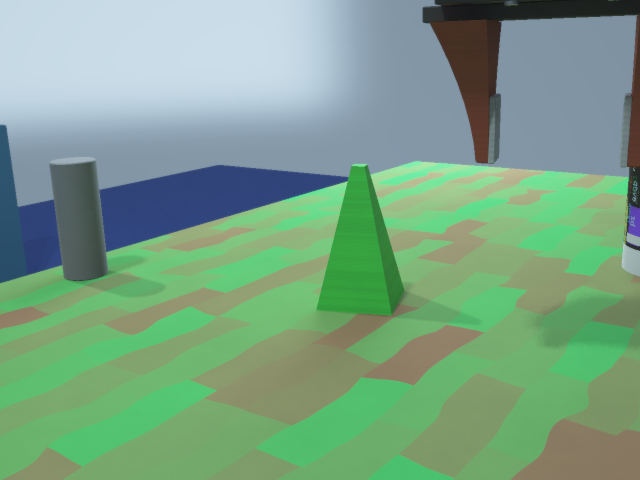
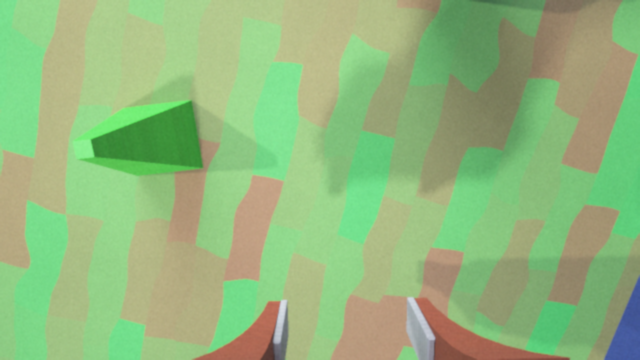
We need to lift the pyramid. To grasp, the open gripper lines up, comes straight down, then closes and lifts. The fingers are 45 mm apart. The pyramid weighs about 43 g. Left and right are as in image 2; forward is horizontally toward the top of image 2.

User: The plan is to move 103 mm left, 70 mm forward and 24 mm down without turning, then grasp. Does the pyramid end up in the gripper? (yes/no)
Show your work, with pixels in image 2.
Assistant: Open fingertips: (41, 128) and (150, 126)
Their height above the table: 64 mm
Way in: clear.
The fingers overlap it by 10 mm from their tips.
Width at the pads: 11 mm
Once gripped, the pads press on it about 15° from head-on.
Weight: about 43 g
Center of mass: (146, 140), 4 mm horizontally from the middle of where it's gripped
The pads can hold that.
Answer: yes

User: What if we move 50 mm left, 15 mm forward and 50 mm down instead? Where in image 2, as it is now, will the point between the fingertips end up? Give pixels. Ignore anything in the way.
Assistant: (241, 235)

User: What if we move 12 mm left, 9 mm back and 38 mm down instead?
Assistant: (315, 290)

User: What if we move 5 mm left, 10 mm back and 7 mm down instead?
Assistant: (332, 329)

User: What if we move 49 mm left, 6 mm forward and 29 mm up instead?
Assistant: (190, 350)
